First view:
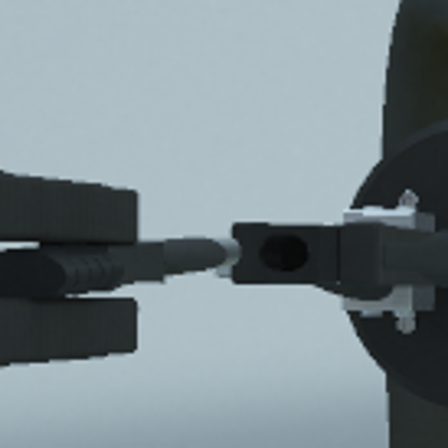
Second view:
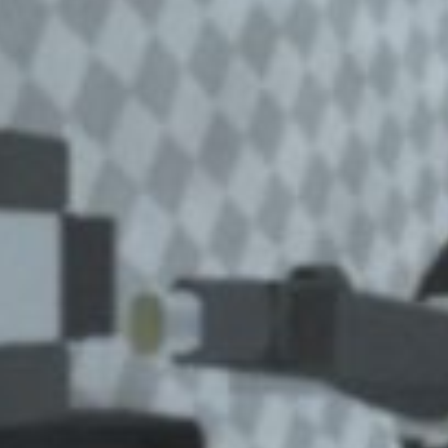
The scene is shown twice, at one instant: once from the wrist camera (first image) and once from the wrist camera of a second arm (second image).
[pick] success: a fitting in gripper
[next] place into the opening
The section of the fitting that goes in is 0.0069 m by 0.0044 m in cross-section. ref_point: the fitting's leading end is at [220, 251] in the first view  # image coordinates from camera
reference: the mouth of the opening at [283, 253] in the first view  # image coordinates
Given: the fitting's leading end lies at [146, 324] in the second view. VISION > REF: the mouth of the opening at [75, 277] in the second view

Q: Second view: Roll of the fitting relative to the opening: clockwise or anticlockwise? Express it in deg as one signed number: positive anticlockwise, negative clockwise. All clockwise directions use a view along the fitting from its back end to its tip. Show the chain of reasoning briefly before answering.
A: Across its tip, its midline runs from [146, 291] to [146, 356]
Matched to the opening, that would run from [146, 291] to [146, 356]
So it's rolled about 0°
Answer: 0
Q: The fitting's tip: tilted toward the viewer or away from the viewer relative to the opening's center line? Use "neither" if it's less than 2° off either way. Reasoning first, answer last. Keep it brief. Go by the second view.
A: Tip at [146, 324]
30 mm back along its center line: [276, 317]
If it were straight, that would be at [295, 317]
The difference has a component of 17.7 px away from the viewer
At about 7.26 px/mm, that's 17.7 / 7.26 = 2.4 mm
Its back end leans asin(2.4 / 30) = 5° that way, so its tip points toward the viewer
Answer: toward
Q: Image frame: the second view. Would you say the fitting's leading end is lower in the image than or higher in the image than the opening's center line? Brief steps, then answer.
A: Tip at [146, 324], opening at [75, 277]
Gap along the axis ≈ 11.6 mm
Pushed straight in, it lands at [75, 327]
Its miss has a component of 49.8 px toward the bottom of the picture
Scale that way ≈ 10.33 px/mm
Offset = 49.8 / 10.33 = 4.8 mm
Answer: lower
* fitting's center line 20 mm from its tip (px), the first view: [149, 259]
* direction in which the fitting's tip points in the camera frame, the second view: [-0.23, 0.00, -0.97]
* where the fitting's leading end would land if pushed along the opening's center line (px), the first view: [255, 253]
